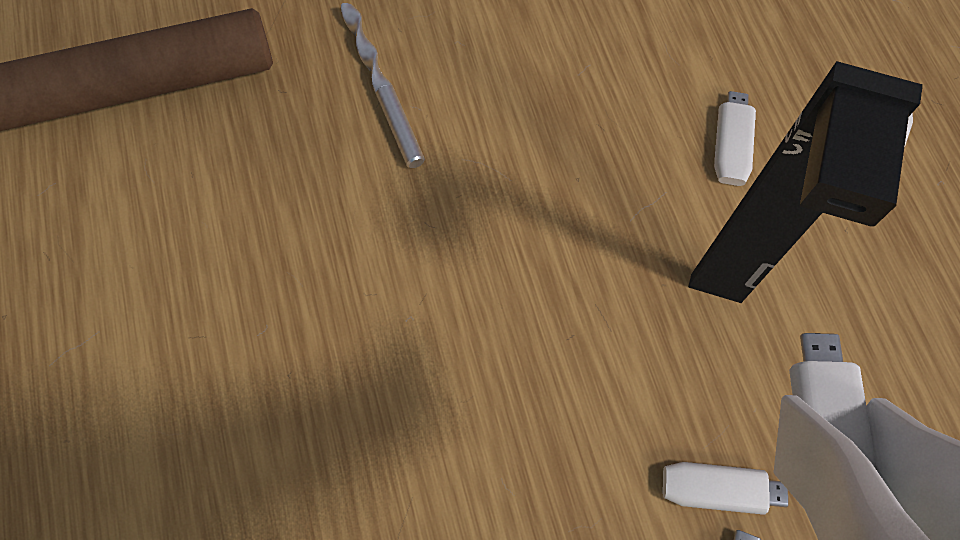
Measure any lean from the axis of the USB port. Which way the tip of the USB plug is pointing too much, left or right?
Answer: It points too much to the left.
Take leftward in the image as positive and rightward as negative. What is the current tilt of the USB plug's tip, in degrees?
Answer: 16°
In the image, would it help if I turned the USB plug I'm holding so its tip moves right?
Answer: Yes
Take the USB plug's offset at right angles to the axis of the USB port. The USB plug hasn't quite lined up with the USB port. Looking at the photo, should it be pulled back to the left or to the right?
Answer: It should be pulled back to the right.
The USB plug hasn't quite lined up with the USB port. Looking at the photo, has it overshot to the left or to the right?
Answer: It has overshot to the left.
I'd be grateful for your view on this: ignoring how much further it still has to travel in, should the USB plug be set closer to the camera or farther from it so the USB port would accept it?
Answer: closer
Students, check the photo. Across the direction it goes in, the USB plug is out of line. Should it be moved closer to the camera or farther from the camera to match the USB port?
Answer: Closer
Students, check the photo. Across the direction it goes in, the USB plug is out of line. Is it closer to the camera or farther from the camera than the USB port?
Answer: Farther
